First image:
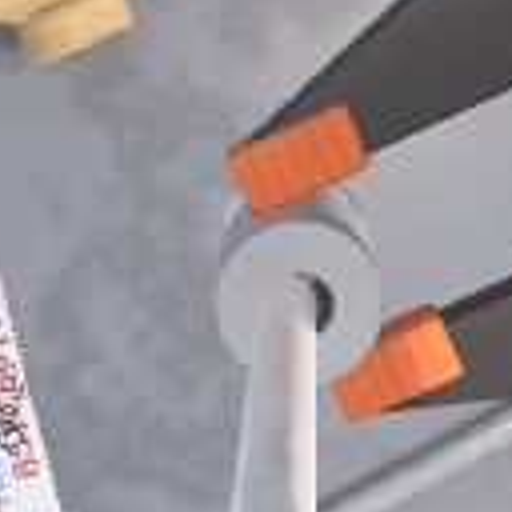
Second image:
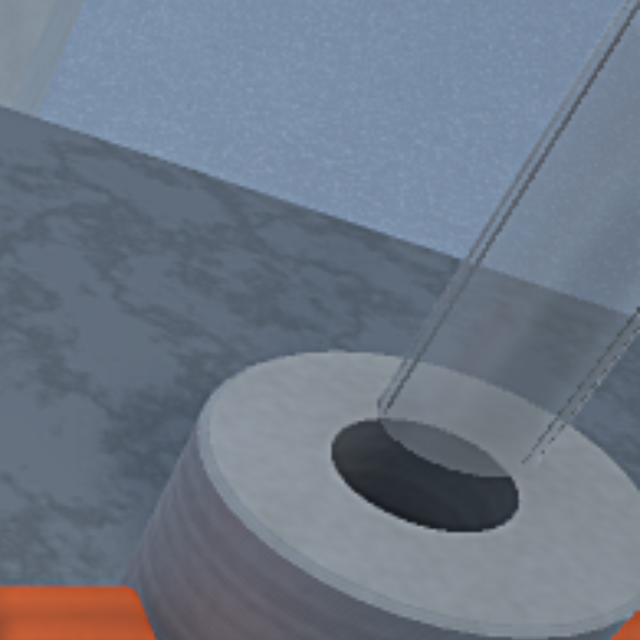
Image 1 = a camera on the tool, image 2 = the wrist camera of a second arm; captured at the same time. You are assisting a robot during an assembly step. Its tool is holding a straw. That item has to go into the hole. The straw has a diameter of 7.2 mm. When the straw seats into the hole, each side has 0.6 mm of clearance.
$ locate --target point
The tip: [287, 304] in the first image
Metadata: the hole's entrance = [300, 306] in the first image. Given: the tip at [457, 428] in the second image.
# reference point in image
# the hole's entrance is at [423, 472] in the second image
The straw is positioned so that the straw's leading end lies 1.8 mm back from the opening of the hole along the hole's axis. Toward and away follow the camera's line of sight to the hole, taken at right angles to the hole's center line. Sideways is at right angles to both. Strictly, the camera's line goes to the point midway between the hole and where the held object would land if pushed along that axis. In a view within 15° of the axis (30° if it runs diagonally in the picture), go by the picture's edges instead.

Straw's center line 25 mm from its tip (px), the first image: [284, 349]
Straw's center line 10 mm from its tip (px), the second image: [584, 243]
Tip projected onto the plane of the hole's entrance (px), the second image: [437, 456]
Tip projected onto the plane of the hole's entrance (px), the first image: [287, 301]
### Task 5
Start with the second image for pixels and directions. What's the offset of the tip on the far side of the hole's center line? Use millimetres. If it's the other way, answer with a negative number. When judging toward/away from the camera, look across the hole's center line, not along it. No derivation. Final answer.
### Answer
1.7
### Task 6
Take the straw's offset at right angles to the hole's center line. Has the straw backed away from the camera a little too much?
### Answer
Yes
